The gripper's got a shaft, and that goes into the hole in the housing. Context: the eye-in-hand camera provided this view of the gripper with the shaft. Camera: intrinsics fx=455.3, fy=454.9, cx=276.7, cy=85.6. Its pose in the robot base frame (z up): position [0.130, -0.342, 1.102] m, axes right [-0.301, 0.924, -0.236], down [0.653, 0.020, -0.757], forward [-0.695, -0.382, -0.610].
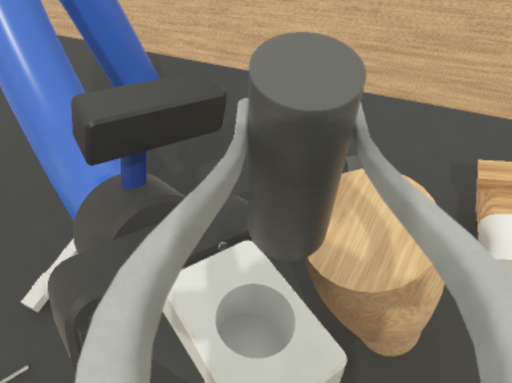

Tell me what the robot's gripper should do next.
Tilt the shaft's tail end 2° to the right and 16° away from the viewer, pivoting on its tip. Shift the shaft 5 mm to the left and 17 mm toward the viewer. Then push it straight in.
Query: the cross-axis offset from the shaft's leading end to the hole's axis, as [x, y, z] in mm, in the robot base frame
[17.1, -1.1, 5.5]
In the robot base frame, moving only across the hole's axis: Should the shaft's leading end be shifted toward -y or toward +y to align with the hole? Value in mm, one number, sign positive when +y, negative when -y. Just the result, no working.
-1
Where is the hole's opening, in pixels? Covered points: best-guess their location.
(255, 318)
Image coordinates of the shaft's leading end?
(287, 222)
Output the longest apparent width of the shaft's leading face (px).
80
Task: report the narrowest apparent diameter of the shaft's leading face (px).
72
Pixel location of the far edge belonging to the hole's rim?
(262, 284)
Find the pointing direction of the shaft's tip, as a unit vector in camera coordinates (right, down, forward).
[-0.05, 0.72, 0.70]
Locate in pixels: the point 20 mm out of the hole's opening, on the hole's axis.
(261, 282)
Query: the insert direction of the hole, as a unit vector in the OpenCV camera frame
[-0.13, 0.87, 0.47]
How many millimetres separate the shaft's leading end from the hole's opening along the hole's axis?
33 mm
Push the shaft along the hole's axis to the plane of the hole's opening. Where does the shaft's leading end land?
(275, 282)
